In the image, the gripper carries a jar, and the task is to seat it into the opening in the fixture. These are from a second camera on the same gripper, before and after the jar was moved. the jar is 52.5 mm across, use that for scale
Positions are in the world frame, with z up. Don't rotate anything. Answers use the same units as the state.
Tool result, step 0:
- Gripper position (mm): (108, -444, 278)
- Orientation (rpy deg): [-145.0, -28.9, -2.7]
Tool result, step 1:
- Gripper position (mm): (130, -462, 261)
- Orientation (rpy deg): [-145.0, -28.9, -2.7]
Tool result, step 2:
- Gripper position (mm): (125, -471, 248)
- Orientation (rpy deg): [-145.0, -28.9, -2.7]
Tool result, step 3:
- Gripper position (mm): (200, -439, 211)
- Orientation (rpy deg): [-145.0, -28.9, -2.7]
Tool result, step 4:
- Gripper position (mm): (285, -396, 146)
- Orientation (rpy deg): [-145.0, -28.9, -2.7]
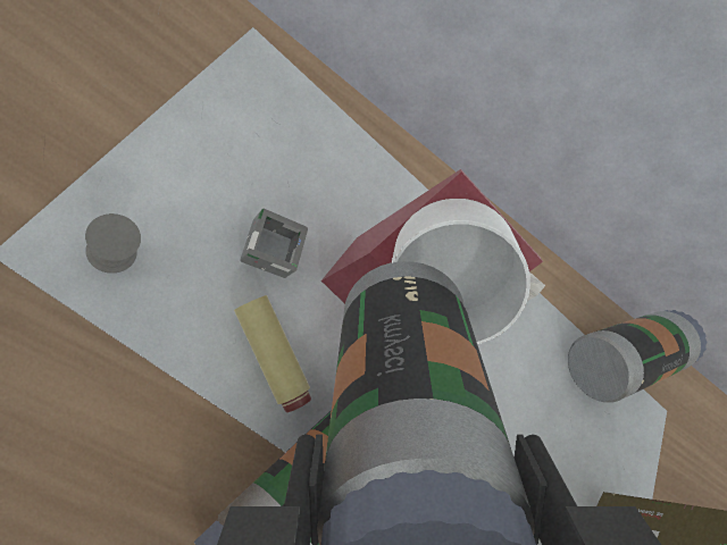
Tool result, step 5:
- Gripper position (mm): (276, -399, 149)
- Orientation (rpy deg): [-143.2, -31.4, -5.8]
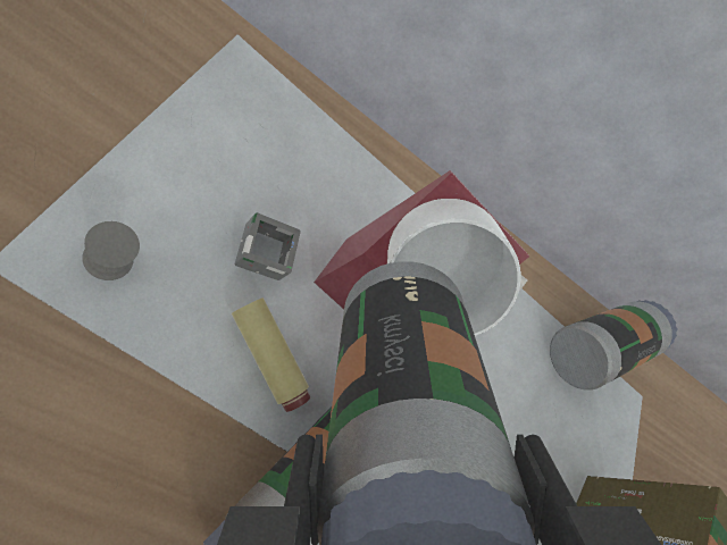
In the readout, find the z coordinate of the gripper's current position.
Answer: 149 mm

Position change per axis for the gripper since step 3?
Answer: (76, 40, -62)

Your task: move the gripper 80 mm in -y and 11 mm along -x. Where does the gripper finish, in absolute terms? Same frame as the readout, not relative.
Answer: (265, -479, 149)
